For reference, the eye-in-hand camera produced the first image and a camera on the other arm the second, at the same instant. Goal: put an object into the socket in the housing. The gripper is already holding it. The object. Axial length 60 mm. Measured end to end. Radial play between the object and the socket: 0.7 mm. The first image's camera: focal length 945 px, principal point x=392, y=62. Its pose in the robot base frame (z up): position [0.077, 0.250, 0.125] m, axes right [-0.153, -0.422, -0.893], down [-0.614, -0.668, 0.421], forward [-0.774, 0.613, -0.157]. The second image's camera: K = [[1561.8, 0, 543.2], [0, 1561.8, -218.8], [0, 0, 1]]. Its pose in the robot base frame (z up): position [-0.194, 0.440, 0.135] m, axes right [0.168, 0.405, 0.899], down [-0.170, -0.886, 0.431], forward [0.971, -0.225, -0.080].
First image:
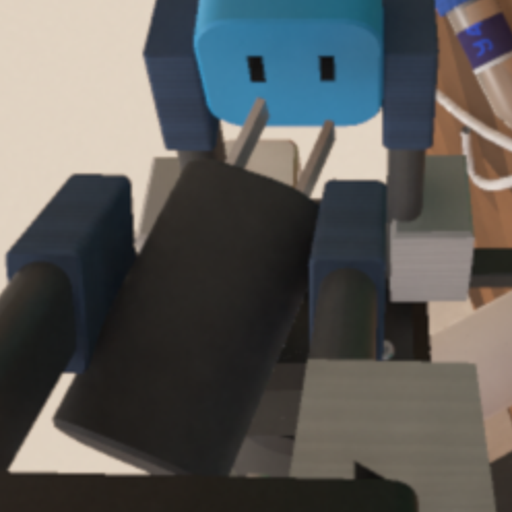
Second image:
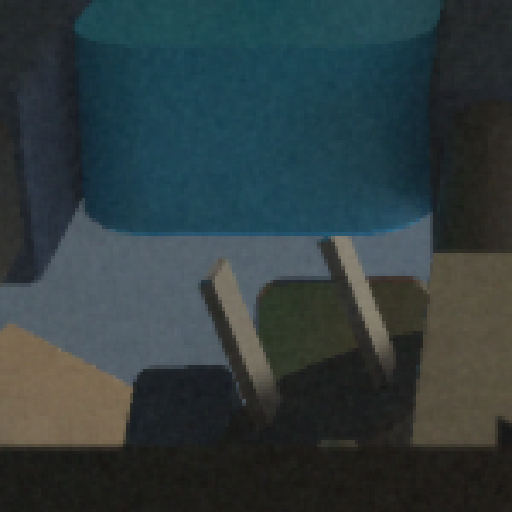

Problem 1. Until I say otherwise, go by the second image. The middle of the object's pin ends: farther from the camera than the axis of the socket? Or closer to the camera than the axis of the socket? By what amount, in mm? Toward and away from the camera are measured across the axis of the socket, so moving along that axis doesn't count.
1 mm closer

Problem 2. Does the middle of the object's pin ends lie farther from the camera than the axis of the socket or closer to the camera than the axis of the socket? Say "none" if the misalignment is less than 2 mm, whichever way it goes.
none

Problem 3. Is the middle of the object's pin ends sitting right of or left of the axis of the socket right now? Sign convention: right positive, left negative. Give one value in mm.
-2

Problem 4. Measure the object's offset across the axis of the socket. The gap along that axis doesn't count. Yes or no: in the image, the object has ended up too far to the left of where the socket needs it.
Yes

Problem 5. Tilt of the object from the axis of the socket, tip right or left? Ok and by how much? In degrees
19 deg left

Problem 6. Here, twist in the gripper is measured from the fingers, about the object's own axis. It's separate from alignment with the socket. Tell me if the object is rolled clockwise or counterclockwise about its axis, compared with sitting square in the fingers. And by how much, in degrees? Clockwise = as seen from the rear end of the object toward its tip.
1 deg counterclockwise

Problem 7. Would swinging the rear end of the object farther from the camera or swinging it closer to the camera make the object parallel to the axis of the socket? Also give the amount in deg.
11 deg farther

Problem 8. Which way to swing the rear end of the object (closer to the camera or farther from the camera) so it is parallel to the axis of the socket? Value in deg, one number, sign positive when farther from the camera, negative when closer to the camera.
11
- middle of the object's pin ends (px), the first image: x=297, y=116
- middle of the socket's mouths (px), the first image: x=291, y=69
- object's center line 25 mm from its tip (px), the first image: x=237, y=245
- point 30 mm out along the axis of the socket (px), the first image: x=282, y=216
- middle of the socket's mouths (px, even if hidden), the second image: x=283, y=152
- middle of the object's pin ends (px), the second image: x=270, y=247
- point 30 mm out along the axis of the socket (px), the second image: x=291, y=425
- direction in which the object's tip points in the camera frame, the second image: [-0.35, -0.93, -0.04]
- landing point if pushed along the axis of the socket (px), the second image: x=267, y=156
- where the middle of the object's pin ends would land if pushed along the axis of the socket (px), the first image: x=300, y=72
